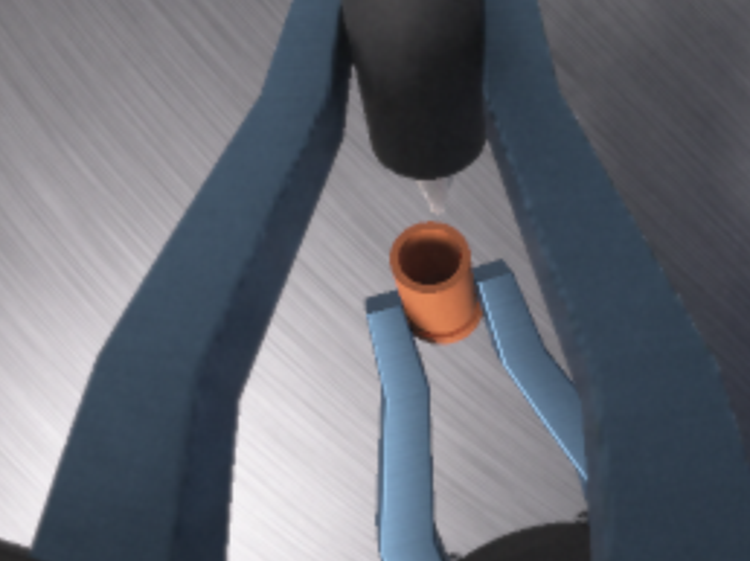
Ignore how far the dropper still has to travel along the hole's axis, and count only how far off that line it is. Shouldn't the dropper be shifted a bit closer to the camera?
Yes

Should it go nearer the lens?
Yes

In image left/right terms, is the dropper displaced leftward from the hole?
No

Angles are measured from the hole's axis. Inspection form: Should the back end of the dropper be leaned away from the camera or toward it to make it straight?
The back end should be leaned 6° toward the camera.

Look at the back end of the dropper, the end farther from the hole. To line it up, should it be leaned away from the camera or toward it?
Toward it

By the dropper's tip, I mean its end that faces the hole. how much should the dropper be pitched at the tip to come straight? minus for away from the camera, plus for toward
-6°
